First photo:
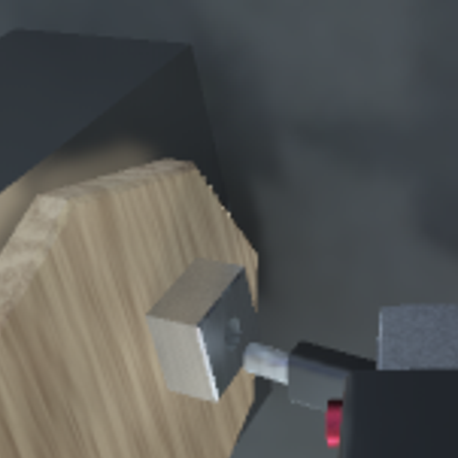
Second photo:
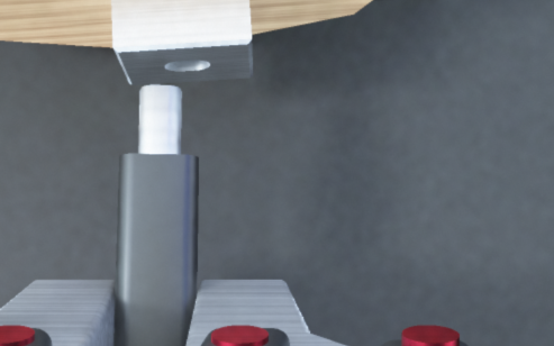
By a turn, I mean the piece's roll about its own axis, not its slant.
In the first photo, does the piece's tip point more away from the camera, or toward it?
away
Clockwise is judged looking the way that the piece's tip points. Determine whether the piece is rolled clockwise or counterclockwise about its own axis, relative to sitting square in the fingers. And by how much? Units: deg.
clockwise, 5.3°
